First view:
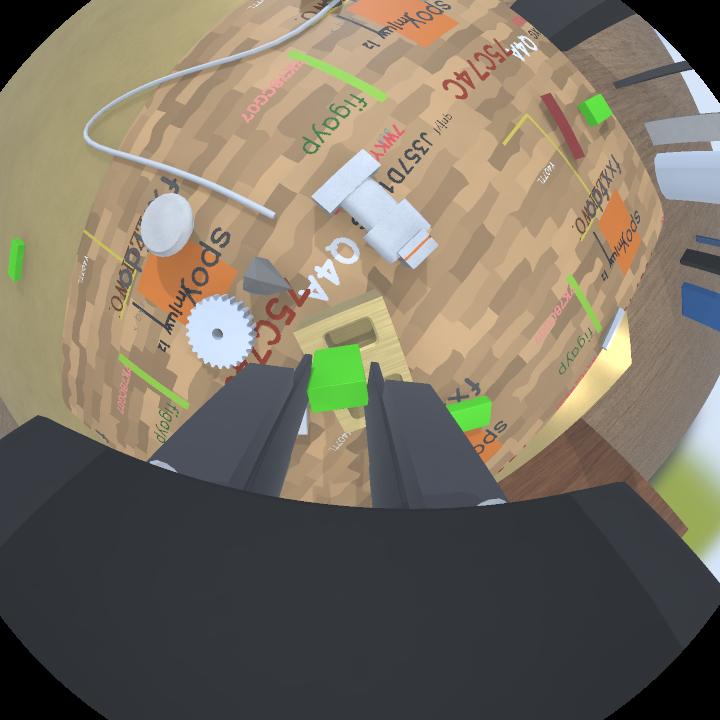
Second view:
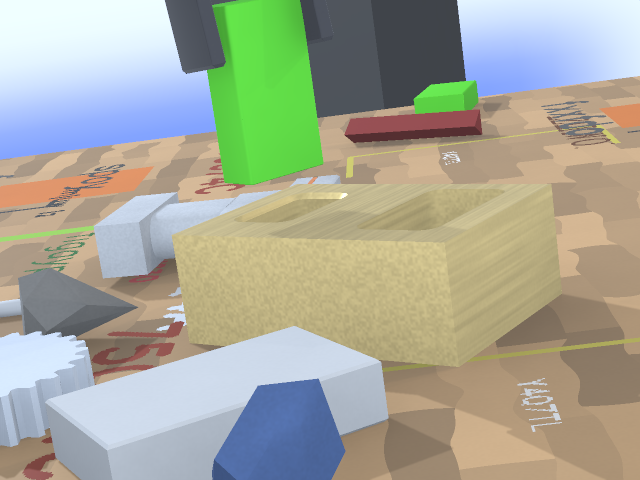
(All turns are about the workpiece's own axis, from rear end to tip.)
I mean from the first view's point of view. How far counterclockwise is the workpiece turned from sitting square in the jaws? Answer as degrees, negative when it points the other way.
16
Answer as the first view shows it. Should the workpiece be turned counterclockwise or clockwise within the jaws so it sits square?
Clockwise
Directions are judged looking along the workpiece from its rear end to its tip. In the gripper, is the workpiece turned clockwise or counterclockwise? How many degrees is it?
Counterclockwise, 16°
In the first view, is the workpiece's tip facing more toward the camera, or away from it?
Away
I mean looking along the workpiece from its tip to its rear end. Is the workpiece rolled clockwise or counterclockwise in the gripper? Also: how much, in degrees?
Clockwise, 16°
